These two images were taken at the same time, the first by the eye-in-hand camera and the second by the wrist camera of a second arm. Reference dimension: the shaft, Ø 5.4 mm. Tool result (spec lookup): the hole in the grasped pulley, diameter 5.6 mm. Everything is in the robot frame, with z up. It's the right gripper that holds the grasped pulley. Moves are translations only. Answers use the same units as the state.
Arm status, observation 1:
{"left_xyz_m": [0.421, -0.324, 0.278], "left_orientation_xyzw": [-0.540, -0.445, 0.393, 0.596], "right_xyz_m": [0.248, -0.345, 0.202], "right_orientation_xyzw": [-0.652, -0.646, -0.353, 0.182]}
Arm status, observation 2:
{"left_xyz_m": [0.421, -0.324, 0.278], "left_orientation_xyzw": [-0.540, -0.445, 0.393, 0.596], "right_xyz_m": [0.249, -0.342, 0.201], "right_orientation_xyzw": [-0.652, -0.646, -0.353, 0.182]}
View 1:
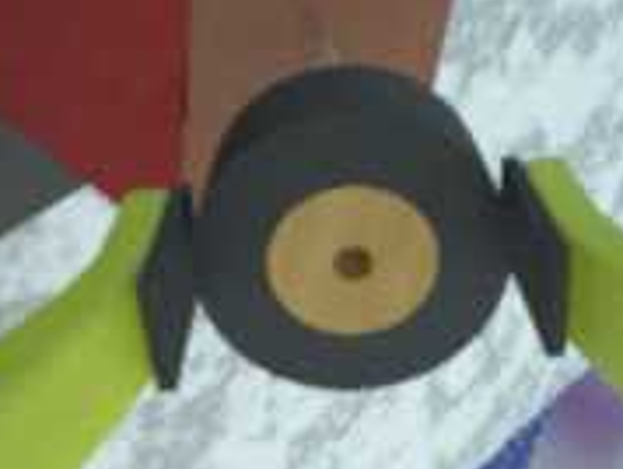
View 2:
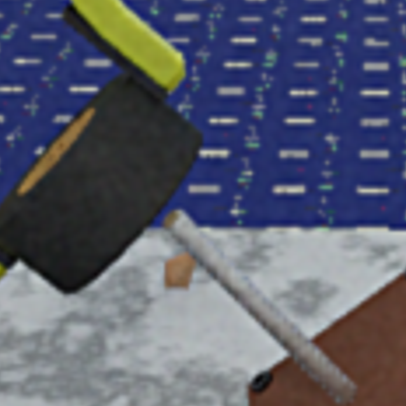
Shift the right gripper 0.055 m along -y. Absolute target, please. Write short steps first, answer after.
Now at [0.249, -0.342, 0.201]
Move by [0.000, -0.055, 0.000]
x: 0.249 + 0.000 = 0.249
y: -0.342 - 0.055 = -0.397
z: 0.201 + 0.000 = 0.201
So: [0.249, -0.397, 0.201]
